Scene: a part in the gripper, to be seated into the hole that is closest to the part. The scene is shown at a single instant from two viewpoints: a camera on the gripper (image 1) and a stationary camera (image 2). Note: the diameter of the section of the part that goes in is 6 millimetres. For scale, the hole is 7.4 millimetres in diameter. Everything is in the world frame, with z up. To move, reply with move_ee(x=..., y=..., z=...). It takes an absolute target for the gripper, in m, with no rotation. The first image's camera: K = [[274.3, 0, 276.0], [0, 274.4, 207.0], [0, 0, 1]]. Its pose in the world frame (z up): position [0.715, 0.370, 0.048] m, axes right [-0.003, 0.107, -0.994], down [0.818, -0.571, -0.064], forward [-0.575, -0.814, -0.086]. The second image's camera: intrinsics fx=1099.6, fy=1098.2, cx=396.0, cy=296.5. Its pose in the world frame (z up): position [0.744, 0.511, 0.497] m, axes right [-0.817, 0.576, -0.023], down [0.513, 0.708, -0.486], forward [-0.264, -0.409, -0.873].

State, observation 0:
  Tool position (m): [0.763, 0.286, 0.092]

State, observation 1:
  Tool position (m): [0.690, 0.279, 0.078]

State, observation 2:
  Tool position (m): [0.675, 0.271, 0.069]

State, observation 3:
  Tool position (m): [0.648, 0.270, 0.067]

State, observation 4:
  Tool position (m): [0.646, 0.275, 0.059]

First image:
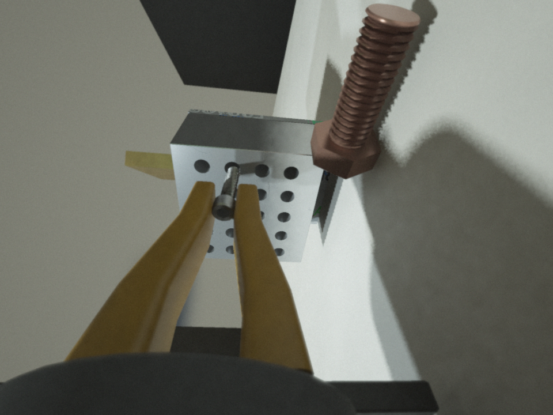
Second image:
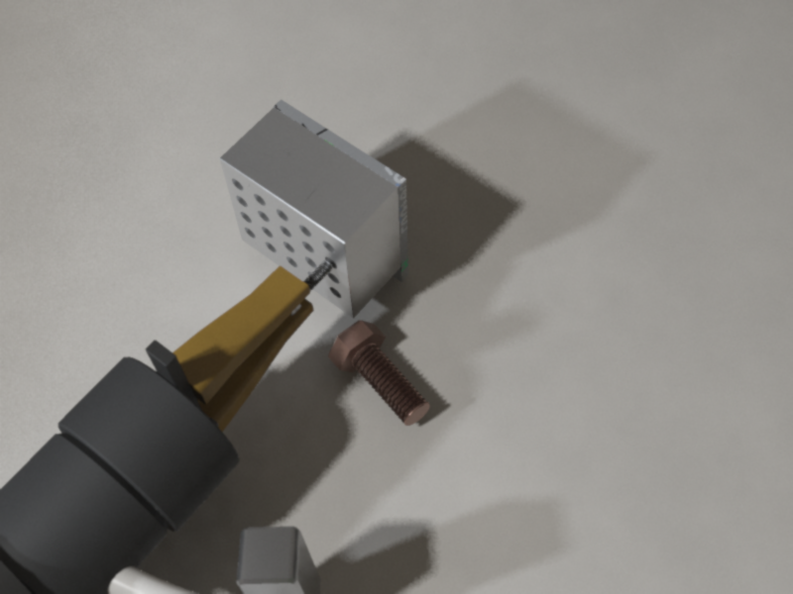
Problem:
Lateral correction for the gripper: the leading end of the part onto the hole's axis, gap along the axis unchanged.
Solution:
move_ee(x=0.646, y=0.276, z=0.060)

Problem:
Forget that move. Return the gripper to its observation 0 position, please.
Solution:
move_ee(x=0.763, y=0.286, z=0.092)
